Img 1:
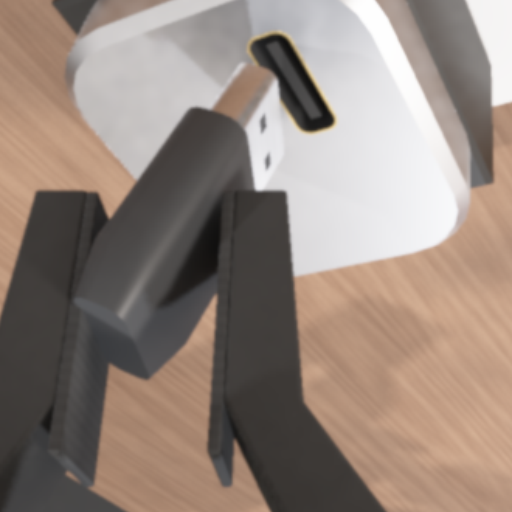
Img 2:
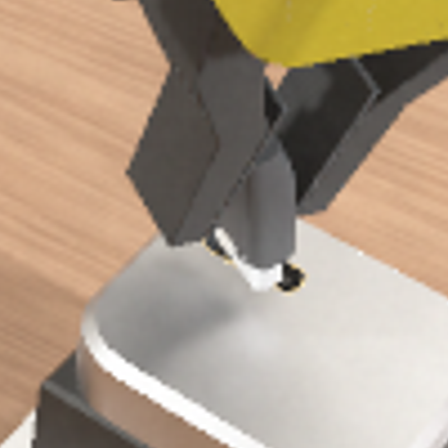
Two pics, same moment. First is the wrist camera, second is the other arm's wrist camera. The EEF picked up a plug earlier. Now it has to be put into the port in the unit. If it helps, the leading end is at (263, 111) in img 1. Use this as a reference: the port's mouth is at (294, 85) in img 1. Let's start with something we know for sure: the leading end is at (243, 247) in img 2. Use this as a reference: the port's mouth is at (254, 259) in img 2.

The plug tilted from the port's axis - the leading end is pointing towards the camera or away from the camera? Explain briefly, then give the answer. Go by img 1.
If it were straight, the plug would be seen about 43° from end-on
It's seen about 54° from end-on
Its tail end leans 54 - 43 = 11° away from the camera, so its leading end points towards the camera
Answer: Towards

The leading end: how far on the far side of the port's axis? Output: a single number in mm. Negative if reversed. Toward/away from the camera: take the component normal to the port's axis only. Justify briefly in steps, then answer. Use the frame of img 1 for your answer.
Img 1: leading end at (263, 111), port at (294, 85)
Img 2: leading end at (243, 247), port at (254, 259)
Let g be the gap along the axis, d the offset away from img 1's camera, and s the offset to the right in img 1
s ≈ -3.1 mm
In img 1 it looks 4.0 mm out along the axis: 0.65 g + 0.76 d + 0.02 s = 4.0
In img 2 it looks 1.5 mm out along the axis: 0.71 g - 0.61 d + 0.37 s = 1.5
Solving: g = 4.8 mm, d = 1.2 mm
Answer: +1.2

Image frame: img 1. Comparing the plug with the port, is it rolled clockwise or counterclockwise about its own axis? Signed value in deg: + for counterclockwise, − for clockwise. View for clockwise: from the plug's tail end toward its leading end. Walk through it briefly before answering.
Across its leading end, its midline runs from (244, 105) to (281, 117)
Matched to the port, that would run from (247, 111) to (279, 110)
So it's rolled about 26° clockwise
Answer: -26

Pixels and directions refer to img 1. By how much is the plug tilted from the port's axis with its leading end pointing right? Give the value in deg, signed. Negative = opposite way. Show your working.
Leading end at (263, 111)
30 mm back along its center line: (141, 298)
If it were straight, that would be at (216, 300)
The difference has a component of 75.7 px left
At about 9.38 px/mm, that's 75.7 / 9.38 = 8.1 mm
Its tail end leans asin(8.1 / 30) = 16° that way, so its leading end points right
Answer: +16
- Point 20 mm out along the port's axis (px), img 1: (269, 197)
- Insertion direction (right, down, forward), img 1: [0.12, -0.76, 0.64]
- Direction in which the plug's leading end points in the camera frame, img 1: [0.41, -0.76, 0.50]
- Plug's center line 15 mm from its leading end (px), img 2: (240, 197)
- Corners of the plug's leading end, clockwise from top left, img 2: (201, 217), (230, 201), (287, 278), (257, 294)
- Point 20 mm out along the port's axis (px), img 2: (277, 168)
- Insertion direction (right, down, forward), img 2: [-0.03, 0.71, 0.71]
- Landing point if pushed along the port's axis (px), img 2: (238, 268)
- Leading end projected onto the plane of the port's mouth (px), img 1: (269, 87)

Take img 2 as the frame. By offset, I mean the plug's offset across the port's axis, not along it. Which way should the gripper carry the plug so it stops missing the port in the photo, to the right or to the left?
It should carry it to the right.
